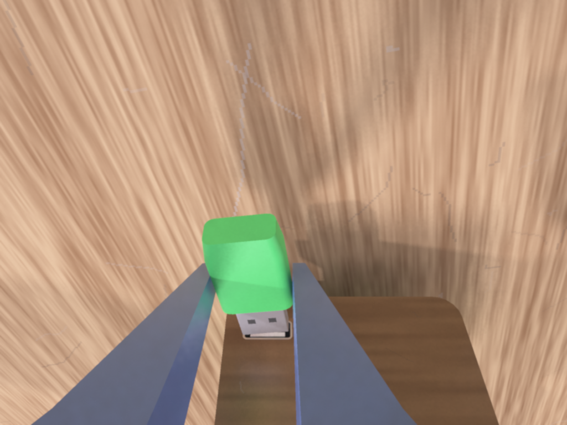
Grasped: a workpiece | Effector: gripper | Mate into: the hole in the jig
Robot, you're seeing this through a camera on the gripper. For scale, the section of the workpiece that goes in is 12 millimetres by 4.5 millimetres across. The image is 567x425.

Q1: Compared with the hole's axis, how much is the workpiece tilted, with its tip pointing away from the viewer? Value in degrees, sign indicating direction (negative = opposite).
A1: 1.4
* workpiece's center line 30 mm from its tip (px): (244, 248)
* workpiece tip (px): (265, 326)
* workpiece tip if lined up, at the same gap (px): (267, 312)
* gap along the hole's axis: 7.7 mm
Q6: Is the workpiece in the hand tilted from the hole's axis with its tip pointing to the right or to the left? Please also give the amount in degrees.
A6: right, 7.6 degrees
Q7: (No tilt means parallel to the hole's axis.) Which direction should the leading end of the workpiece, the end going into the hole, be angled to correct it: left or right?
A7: left
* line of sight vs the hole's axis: 35.4 degrees
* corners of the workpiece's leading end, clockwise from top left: (243, 320), (288, 317), (288, 331), (242, 335)
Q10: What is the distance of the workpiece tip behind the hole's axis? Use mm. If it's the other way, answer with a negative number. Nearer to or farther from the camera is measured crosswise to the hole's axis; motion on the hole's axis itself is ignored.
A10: -4.3
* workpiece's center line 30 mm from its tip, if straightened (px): (262, 244)
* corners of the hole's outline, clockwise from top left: (245, 322), (290, 322), (290, 337), (244, 337)
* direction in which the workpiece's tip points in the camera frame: [0.13, 0.73, 0.67]
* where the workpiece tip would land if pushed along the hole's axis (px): (266, 343)
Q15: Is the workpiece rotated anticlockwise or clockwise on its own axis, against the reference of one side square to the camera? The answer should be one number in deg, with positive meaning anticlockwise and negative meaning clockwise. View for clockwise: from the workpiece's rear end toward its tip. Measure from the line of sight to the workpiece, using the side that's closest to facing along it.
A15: -14.4
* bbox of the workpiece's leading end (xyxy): [242, 317, 288, 335]
